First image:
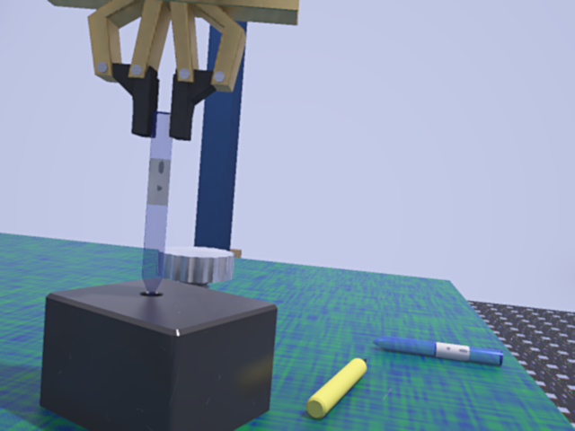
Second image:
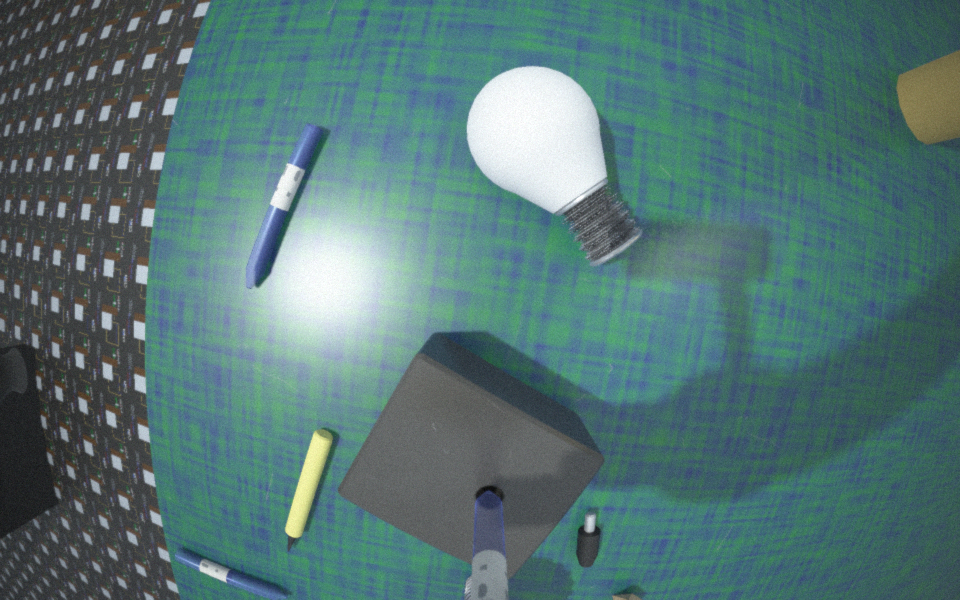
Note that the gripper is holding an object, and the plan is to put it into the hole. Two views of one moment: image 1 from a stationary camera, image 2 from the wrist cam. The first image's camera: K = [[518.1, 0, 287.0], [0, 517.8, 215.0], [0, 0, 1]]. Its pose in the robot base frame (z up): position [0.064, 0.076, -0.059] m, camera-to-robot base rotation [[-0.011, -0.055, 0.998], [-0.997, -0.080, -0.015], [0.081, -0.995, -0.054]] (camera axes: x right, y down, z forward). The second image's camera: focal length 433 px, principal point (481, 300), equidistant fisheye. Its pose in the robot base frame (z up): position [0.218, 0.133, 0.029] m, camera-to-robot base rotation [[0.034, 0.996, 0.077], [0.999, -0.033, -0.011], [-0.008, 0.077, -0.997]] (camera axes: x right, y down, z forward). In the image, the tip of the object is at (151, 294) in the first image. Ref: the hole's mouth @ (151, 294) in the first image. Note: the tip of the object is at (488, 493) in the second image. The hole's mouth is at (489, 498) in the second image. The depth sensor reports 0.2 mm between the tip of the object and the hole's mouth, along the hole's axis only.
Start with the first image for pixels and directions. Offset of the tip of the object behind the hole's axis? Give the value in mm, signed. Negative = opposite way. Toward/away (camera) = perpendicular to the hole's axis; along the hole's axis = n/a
-2.2
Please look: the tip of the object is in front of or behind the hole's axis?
In front
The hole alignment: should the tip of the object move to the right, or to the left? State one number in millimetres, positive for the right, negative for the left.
0.1
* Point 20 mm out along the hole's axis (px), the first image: (154, 251)
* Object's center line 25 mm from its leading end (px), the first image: (154, 240)
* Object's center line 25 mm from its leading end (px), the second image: (488, 531)
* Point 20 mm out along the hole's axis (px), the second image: (490, 527)
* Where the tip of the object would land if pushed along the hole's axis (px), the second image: (488, 493)
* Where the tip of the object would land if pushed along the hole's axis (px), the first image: (151, 295)
